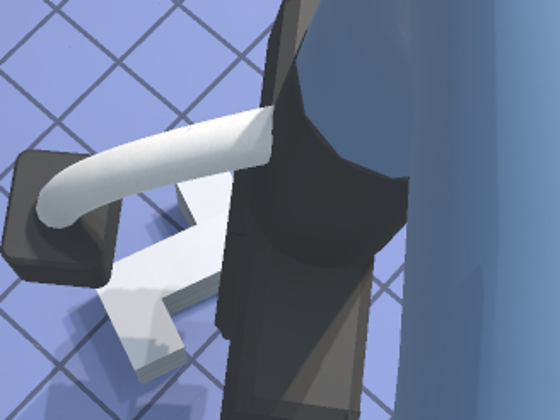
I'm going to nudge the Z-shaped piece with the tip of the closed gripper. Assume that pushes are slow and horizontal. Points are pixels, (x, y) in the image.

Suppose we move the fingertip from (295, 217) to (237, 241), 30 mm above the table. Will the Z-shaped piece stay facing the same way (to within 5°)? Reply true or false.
true
